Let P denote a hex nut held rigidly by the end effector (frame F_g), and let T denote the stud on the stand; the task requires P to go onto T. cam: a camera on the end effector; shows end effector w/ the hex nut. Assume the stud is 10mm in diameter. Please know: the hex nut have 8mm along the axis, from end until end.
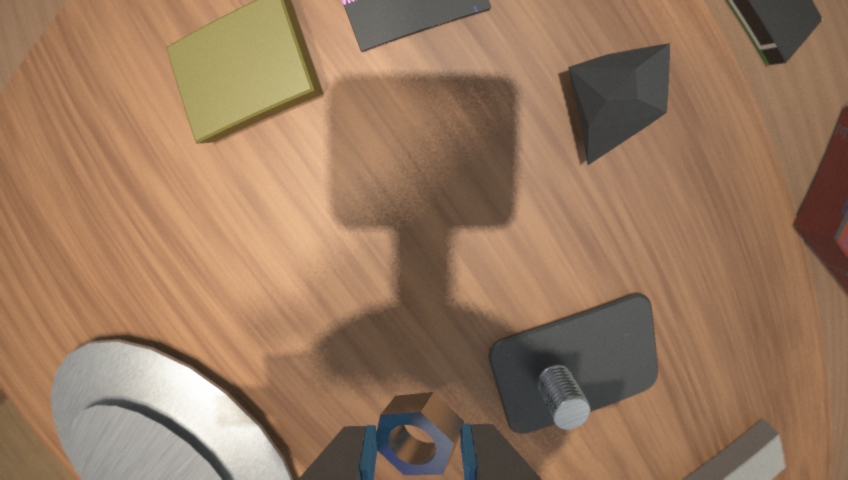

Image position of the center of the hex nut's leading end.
(425, 423)
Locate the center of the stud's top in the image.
(572, 414)
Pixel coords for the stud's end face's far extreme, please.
(574, 429)
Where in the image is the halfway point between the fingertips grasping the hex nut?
(418, 435)
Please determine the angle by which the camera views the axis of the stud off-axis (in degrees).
40.4
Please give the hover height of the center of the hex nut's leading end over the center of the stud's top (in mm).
4.7
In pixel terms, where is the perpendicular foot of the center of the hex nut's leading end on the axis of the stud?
(578, 425)
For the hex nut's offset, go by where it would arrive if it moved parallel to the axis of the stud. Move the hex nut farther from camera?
Yes
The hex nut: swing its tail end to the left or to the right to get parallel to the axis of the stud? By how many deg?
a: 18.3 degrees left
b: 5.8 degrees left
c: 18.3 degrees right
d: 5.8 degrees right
c
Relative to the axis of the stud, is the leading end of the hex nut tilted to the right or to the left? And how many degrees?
18.3 degrees right
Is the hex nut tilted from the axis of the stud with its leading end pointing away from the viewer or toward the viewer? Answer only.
Away
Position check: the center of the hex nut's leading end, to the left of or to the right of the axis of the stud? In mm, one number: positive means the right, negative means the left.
-33.1
